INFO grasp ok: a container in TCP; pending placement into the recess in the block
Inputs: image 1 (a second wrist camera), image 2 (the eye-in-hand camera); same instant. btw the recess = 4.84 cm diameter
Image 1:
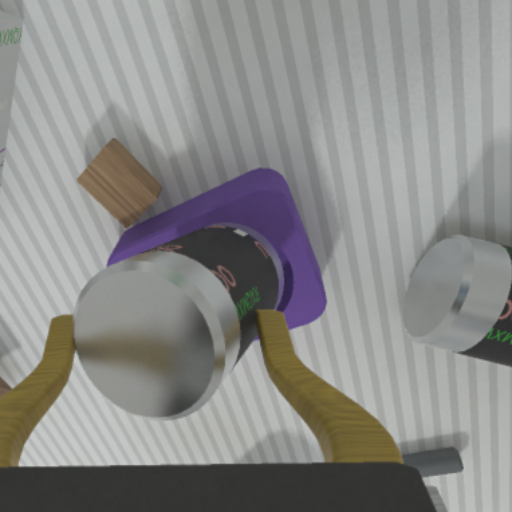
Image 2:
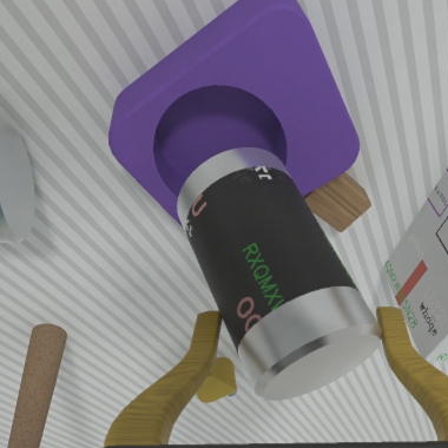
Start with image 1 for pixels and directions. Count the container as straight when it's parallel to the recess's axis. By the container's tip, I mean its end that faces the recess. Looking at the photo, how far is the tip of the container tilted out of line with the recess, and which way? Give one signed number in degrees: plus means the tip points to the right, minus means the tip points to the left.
15°

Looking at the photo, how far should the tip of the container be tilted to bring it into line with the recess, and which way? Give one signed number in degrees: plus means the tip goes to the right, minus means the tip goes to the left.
-15°

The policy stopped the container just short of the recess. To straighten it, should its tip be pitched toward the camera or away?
Its tip should be pitched toward the camera.

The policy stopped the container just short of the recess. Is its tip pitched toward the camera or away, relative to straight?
Its tip is pitched away from the camera.

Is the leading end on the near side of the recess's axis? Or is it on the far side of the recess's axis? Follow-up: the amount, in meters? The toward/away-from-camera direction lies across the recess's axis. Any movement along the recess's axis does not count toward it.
0.0085 m to the near side

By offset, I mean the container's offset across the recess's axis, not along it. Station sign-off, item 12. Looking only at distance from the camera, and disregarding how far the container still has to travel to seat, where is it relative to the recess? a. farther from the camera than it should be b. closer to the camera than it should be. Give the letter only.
b

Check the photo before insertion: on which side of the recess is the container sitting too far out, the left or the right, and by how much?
The left, 1.8 mm

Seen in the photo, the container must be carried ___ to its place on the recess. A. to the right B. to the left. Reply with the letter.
A
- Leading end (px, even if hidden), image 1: (227, 279)
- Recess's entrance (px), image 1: (231, 285)
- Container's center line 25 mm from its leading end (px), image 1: (206, 296)
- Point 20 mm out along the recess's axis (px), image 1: (229, 311)
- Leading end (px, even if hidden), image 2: (232, 194)
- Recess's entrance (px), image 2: (222, 157)
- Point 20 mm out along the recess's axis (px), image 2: (226, 187)
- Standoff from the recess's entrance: 0.0110 m
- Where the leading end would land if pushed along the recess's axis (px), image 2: (229, 177)
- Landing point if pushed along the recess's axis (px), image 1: (229, 266)
